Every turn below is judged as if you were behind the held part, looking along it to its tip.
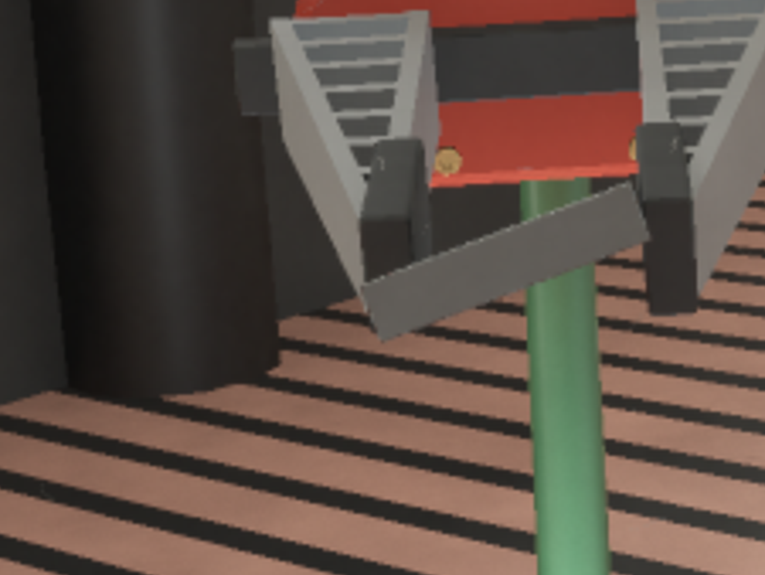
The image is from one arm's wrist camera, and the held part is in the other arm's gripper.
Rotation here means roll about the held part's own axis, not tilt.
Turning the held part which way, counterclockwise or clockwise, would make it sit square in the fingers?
Counterclockwise
